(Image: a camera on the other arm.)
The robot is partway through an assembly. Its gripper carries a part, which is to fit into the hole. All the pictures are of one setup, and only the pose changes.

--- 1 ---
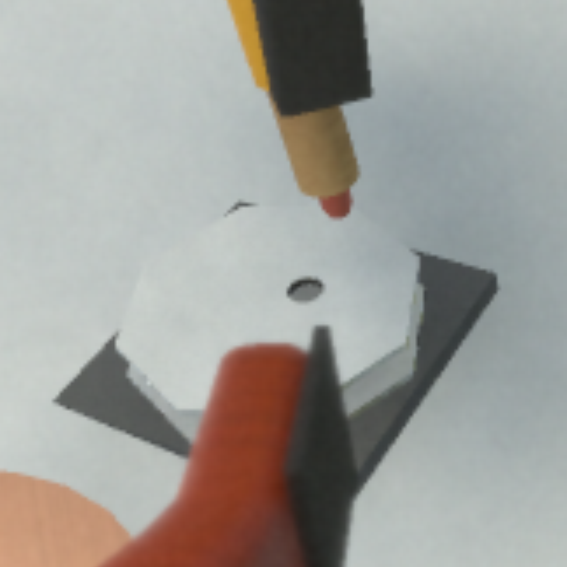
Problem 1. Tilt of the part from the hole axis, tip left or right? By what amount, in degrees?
right, 4 degrees

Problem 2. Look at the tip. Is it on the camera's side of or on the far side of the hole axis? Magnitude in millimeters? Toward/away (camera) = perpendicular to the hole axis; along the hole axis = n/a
far side, 1.2 mm

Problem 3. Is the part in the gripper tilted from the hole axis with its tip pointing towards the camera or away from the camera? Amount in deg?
towards, 1 degree
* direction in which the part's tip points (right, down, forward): [0.15, 0.70, 0.70]

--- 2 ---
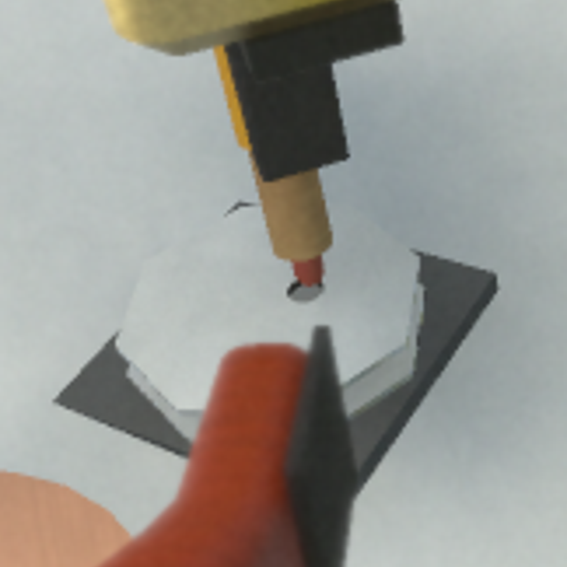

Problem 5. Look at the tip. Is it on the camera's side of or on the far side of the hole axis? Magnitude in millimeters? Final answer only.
far side, 0.1 mm

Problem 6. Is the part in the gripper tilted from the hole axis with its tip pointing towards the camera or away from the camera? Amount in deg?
towards, 9 degrees
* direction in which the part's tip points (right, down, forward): [0.11, 0.80, 0.59]

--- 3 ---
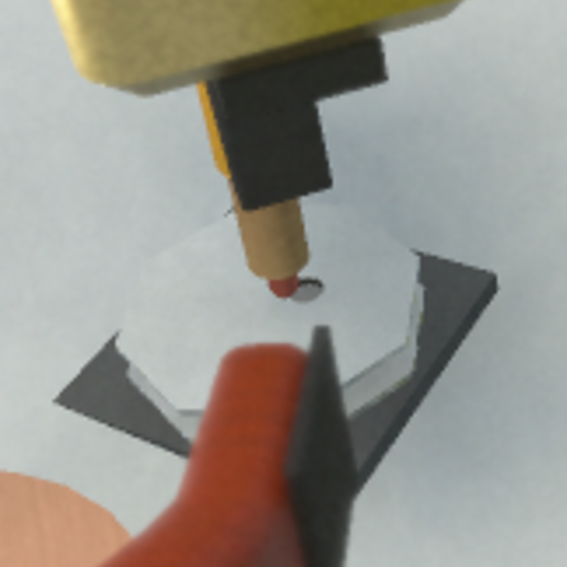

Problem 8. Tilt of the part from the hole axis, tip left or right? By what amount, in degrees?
left, 2 degrees

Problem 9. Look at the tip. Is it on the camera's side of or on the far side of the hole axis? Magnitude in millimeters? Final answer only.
camera's side, 3.2 mm
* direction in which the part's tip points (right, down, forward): [0.04, 0.71, 0.71]

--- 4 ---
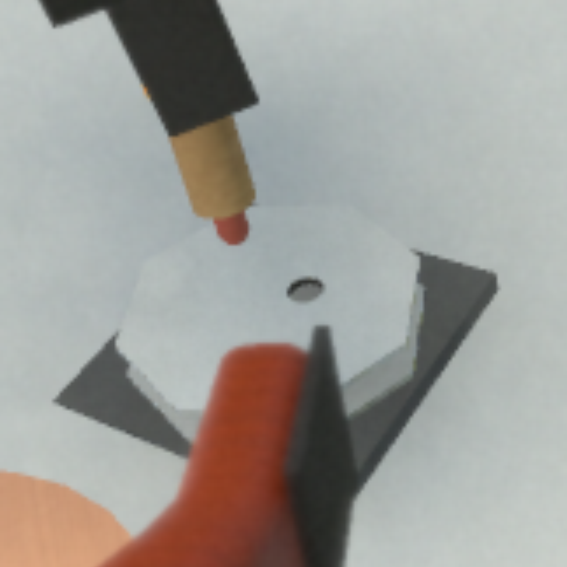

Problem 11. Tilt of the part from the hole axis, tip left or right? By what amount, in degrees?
right, 1 degree

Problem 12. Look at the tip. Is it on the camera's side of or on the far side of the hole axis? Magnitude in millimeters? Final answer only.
camera's side, 0.8 mm

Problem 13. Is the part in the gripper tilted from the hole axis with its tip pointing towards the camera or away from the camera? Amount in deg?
towards, 7 degrees
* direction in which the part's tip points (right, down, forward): [0.13, 0.78, 0.62]

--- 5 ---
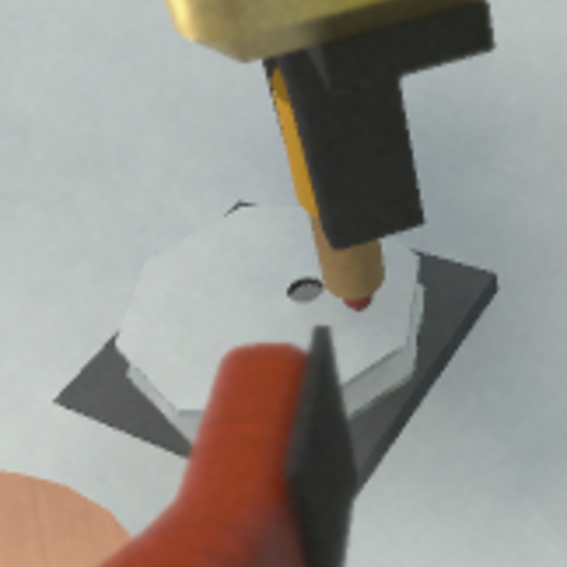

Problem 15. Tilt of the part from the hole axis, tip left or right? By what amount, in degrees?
left, 1 degree

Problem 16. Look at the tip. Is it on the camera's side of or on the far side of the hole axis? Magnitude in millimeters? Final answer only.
camera's side, 8.2 mm

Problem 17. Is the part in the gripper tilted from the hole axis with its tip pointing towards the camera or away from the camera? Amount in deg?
away, 9 degrees
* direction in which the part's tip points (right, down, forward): [0.02, 0.59, 0.80]

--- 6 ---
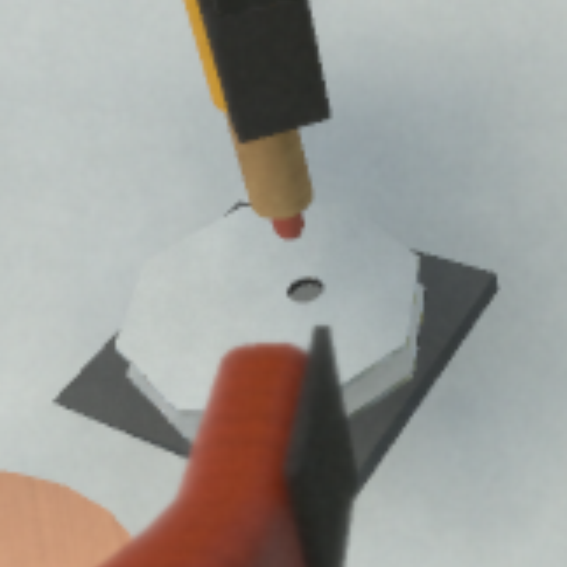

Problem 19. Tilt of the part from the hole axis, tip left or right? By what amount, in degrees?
0 degrees

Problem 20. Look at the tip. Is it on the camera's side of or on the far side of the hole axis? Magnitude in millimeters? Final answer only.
0.0 mm

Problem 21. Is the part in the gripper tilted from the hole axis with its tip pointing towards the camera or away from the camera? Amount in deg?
0 degrees
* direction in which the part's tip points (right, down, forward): [0.08, 0.70, 0.71]

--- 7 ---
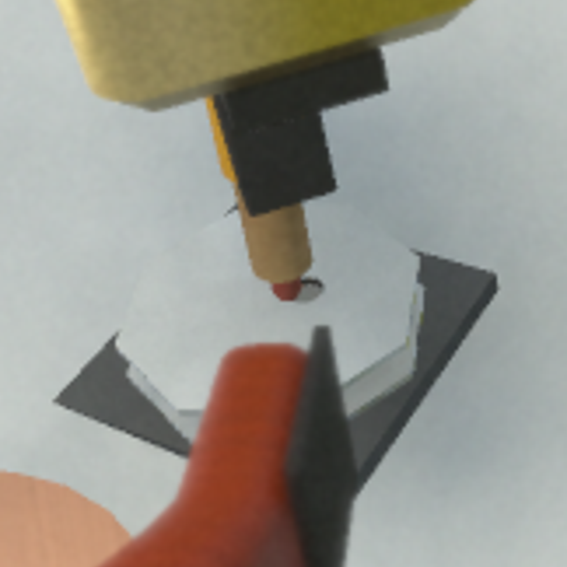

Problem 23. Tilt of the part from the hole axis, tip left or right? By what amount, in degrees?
left, 3 degrees

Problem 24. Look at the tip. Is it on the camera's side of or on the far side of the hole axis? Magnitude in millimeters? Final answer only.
camera's side, 0.4 mm

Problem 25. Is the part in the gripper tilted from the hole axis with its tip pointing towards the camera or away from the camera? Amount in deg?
0 degrees
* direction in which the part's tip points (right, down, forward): [0.03, 0.71, 0.70]

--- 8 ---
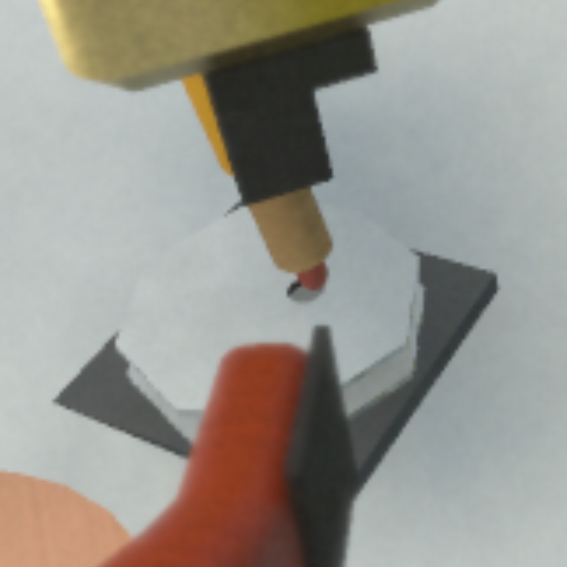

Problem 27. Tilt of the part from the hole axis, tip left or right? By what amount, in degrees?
right, 7 degrees

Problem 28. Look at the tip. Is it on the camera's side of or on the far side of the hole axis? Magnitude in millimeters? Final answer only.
camera's side, 3.5 mm
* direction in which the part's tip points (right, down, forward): [0.21, 0.68, 0.70]
